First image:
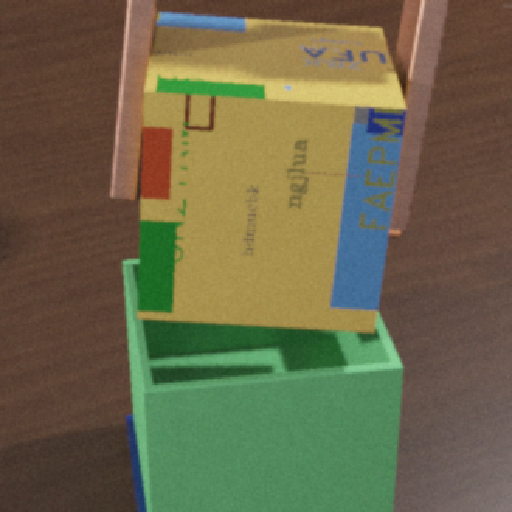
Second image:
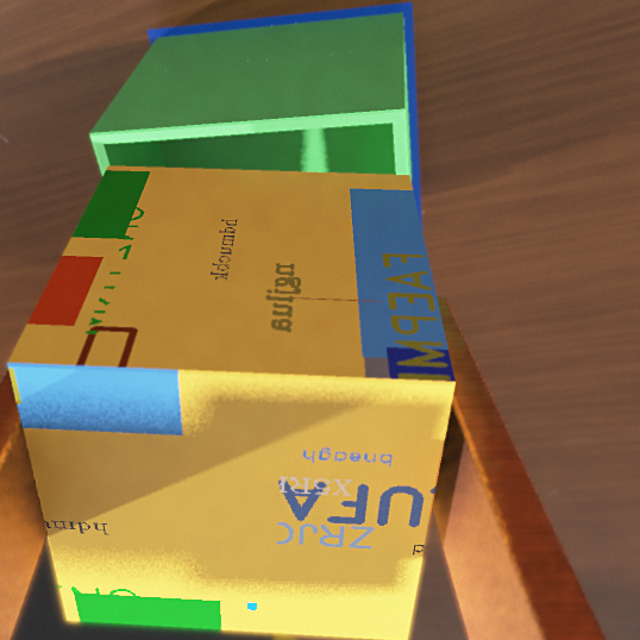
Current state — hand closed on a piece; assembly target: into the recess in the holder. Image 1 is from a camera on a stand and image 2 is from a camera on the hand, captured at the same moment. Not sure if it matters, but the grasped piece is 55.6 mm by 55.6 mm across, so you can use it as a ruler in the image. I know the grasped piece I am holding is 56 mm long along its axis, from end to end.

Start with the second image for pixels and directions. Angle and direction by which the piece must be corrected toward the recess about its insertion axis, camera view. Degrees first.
9° counterclockwise

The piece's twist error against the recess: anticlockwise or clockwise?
The twist error is clockwise.

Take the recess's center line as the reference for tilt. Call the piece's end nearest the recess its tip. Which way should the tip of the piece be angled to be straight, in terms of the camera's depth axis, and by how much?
Toward the camera, 4°

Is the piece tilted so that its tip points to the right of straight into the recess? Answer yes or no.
no

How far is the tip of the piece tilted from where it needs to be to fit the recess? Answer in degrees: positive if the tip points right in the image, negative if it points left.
-4°

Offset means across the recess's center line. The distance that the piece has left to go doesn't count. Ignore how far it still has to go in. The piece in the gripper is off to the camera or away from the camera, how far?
Away from the camera, 0.8 mm.

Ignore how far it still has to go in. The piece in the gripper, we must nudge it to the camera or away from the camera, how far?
To the camera, 0.8 mm.

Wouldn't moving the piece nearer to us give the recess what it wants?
Yes
